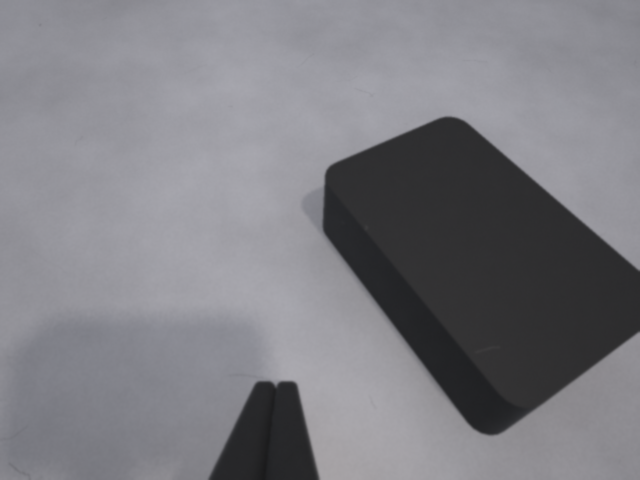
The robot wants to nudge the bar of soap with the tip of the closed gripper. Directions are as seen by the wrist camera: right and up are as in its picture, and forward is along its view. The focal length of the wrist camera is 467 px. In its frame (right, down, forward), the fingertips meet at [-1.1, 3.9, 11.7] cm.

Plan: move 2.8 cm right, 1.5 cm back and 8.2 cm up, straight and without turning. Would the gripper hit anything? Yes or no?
No

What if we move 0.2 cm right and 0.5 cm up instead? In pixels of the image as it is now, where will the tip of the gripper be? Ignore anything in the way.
[282, 374]
